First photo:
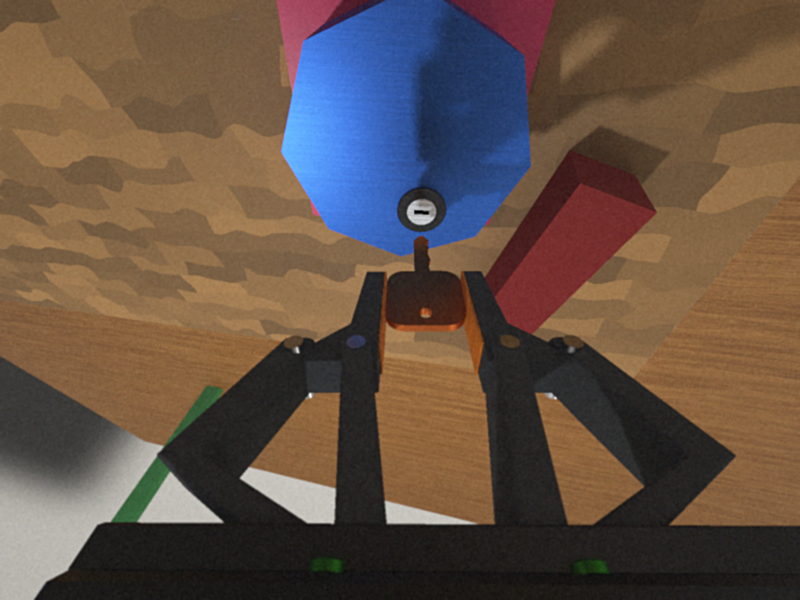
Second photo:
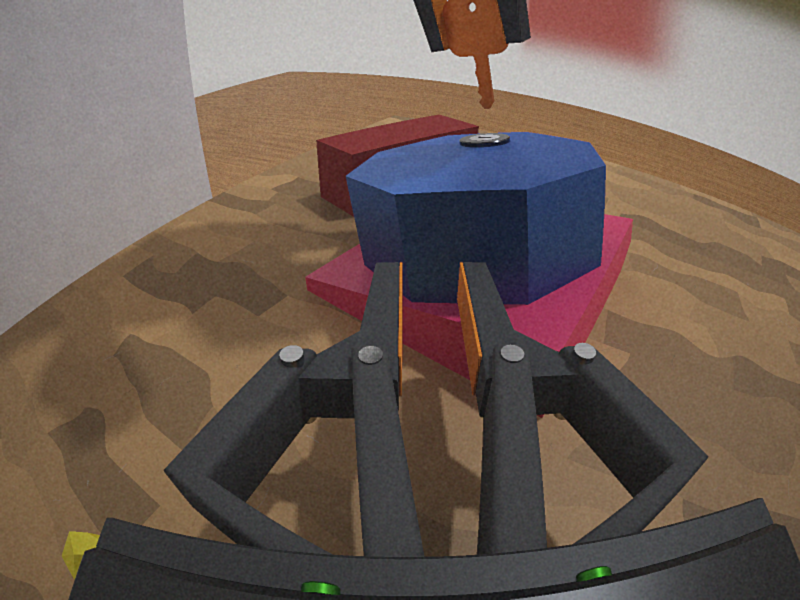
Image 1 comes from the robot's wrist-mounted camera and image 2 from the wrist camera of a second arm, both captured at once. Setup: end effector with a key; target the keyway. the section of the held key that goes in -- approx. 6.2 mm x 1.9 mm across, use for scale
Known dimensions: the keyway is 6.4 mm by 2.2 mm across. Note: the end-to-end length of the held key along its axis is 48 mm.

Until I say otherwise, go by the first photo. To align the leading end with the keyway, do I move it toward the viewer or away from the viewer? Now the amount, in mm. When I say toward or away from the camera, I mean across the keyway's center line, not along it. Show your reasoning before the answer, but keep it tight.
The first photo: leading end at (420, 238), keyway at (421, 212)
The second photo: leading end at (487, 108), keyway at (484, 137)
Let g be the gap along the axis, d the offset away from the first photo's camera, and s the offset to the right in the first photo
s ≈ -0.8 mm
In the first photo it looks 10.1 mm out along the axis: 0.53 g + 0.85 d = 10.1
In the second photo it looks 11.9 mm out along the axis: 0.98 g + 0.17 d + 0.06 s = 11.9
Solving: g = 11.4 mm, d = 4.8 mm
Final answer: toward, 4.8 mm
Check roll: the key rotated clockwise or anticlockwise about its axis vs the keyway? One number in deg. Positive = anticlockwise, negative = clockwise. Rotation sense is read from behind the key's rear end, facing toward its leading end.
+4
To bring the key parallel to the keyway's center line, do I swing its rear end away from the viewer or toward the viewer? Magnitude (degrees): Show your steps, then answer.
If it were straight, the key would be seen about 36° from end-on
It's seen about 34° from end-on
Its rear end leans 36 - 34 = 2° toward the viewer, so its leading end points away from the viewer
Final answer: away, 2°
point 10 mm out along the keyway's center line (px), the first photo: (422, 226)
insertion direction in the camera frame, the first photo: [0.02, -0.73, 0.68]
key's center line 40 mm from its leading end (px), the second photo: (473, 13)
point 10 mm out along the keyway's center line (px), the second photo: (482, 113)
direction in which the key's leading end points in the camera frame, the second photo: [0.18, 0.83, 0.53]
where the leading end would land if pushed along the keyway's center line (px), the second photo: (490, 135)
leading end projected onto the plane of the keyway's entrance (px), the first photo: (420, 222)
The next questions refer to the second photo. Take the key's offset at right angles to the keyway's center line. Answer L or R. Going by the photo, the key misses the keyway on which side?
R
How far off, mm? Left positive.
-2.4 mm
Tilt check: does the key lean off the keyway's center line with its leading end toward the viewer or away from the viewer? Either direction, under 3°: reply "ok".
ok
